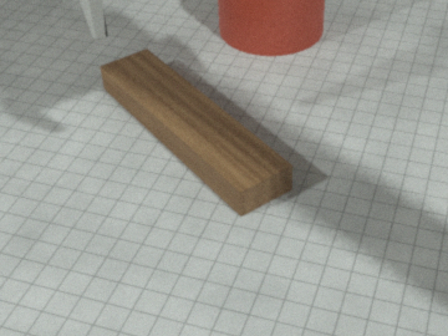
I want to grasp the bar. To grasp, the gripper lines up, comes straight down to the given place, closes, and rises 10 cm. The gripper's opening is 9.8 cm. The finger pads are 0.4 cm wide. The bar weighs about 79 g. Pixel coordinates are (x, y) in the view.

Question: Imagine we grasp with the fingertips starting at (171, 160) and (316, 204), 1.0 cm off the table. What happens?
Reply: It slips out as the fingers close.
